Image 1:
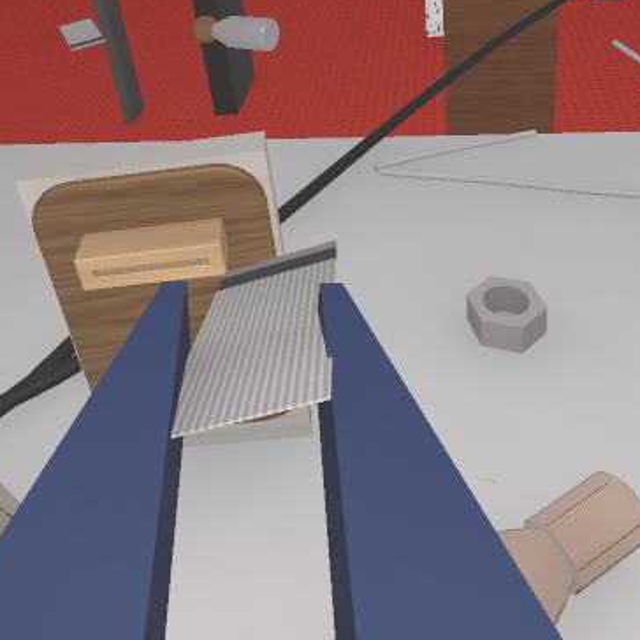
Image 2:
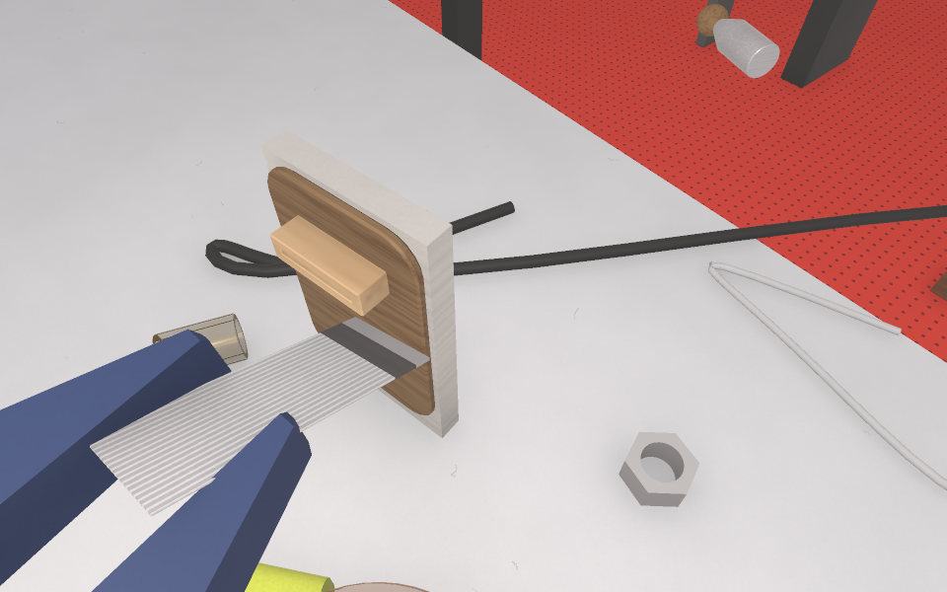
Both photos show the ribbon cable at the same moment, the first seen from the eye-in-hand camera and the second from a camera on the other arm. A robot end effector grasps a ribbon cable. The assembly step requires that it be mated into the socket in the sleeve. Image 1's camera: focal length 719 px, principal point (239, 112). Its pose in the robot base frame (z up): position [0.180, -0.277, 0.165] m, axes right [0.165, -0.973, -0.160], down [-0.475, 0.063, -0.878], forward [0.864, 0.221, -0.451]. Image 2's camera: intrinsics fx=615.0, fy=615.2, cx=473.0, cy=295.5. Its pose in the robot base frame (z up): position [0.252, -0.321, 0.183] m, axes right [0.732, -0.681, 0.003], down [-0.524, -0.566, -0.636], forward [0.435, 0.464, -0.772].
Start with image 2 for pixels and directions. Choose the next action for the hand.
Swing the ribbon cable's tail end 14° toward the bottom of the picture and 14° further from the camera, pivoting on its tip. Roll it 12° clockwise, as seen from its tail end. Move the ribbon cable 22.2 mm toward the top of the picture and 16.4 mm further from the camera. Then slide it straight in.
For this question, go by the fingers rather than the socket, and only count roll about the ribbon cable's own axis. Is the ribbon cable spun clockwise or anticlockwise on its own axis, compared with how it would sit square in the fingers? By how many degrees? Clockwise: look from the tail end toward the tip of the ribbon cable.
Anticlockwise, 20°
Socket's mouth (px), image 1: (149, 268)
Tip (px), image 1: (280, 257)
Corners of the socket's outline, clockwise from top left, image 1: (91, 271), (207, 258), (208, 265), (93, 278)
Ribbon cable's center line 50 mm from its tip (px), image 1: (247, 385)
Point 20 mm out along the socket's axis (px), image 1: (135, 339)
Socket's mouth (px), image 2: (314, 275)
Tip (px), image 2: (390, 337)
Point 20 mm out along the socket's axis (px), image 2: (247, 326)
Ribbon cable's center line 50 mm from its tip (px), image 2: (167, 448)
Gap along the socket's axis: 2.2 mm
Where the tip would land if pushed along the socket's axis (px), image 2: (397, 331)
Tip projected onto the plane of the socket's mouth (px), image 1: (279, 250)
